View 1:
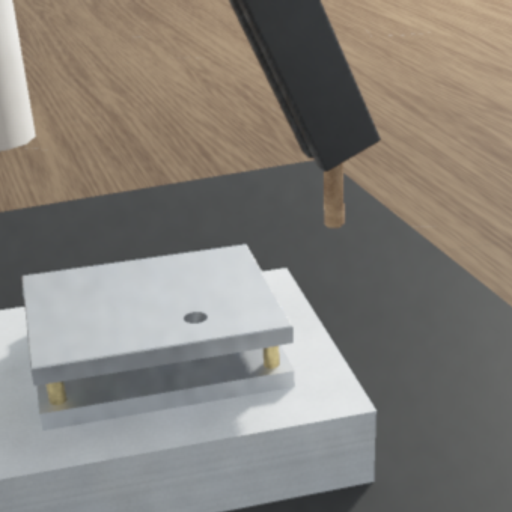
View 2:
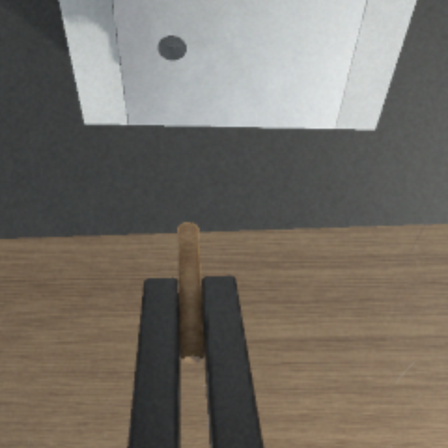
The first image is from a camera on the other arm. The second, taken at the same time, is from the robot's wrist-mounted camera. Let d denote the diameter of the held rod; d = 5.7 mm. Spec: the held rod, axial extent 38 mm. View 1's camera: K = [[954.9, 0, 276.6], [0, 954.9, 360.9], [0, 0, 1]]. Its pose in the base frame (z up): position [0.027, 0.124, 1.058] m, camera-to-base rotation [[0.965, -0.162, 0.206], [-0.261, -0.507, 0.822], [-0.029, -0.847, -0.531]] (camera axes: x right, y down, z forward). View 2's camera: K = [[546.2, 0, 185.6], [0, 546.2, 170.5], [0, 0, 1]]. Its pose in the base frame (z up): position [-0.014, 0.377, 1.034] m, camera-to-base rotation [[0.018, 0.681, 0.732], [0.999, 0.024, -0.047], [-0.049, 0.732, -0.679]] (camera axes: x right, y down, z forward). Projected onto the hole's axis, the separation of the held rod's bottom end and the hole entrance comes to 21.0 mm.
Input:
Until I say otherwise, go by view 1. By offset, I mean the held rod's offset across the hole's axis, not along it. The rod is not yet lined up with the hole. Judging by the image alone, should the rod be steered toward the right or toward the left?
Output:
Toward the left

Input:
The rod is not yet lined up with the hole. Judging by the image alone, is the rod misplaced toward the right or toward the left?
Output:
Toward the right

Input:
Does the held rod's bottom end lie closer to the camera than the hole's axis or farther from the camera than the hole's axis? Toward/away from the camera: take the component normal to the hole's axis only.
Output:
farther

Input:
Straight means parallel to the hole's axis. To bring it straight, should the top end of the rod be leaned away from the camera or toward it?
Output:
Lean it 4.2 degrees toward the camera.

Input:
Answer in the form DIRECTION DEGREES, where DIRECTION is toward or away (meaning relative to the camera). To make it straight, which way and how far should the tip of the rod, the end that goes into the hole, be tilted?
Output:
away 4.2
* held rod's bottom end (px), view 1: (334, 226)
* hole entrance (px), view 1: (195, 317)
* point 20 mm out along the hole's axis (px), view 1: (190, 255)
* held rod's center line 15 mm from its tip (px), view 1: (333, 176)
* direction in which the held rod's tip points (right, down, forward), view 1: [0.04, 0.88, 0.47]
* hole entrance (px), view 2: (172, 48)
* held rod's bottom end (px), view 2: (187, 226)
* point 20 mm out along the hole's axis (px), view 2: (166, 101)
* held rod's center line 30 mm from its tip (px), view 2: (191, 326)
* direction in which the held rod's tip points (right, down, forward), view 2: [-0.02, -0.74, 0.68]
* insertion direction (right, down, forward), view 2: [0.05, -0.73, 0.68]
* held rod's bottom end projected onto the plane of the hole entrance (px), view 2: (191, 170)
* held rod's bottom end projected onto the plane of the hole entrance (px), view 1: (333, 289)

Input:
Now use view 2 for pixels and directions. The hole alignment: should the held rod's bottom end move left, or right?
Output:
left

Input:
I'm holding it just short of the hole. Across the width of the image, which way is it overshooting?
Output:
To the right.
